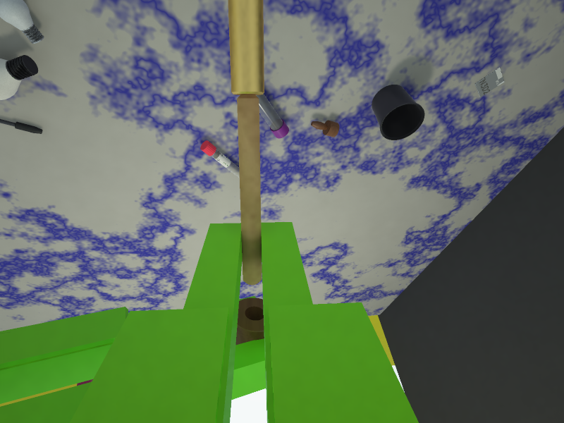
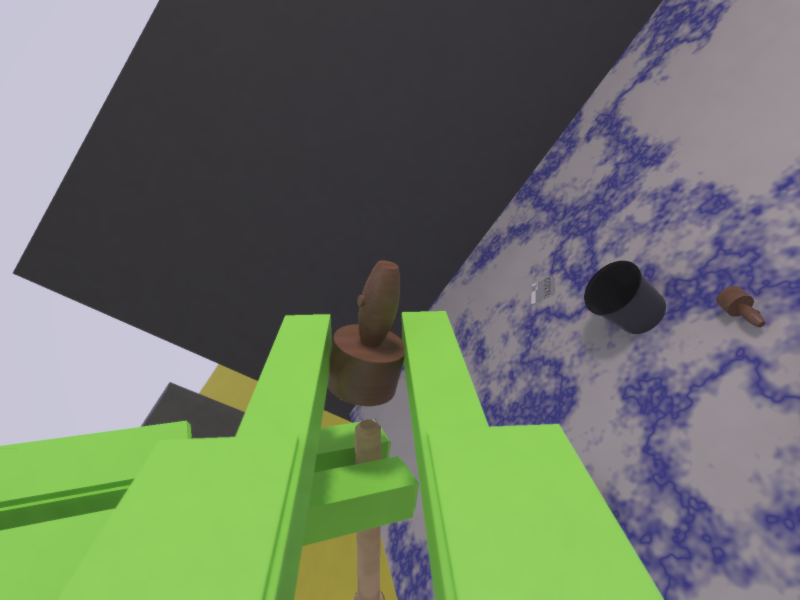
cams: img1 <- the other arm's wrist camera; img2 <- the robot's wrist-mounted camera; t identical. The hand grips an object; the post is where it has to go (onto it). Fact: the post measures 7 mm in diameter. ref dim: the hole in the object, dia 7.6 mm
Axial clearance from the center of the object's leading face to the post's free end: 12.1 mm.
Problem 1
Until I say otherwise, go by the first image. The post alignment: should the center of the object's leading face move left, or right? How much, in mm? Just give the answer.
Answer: left, 1 mm
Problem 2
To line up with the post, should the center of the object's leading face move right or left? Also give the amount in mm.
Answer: left, 1 mm
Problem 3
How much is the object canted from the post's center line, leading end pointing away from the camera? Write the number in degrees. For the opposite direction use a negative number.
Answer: -10
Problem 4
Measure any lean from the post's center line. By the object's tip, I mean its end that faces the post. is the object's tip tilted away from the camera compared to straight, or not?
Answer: no
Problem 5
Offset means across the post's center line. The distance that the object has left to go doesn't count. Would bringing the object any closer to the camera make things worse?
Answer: Yes
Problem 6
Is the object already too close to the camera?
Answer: Yes
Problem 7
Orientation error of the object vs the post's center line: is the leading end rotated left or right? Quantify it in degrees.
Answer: right, 7 deg
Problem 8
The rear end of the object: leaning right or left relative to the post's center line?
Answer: left
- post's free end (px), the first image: (252,282)
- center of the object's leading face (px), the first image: (255,313)
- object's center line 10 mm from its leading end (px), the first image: (252,333)
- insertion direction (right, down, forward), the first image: [0.00, -0.96, -0.27]
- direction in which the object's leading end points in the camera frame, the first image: [0.14, -0.90, -0.42]
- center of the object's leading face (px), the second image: (360,384)
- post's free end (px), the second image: (367,424)
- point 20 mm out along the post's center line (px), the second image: (367,357)
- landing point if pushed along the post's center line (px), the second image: (361,424)
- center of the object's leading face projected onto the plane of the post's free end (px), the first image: (254,284)
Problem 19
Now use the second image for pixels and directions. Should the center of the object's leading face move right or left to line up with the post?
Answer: right
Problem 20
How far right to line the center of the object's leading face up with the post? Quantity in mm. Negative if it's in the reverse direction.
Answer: 2
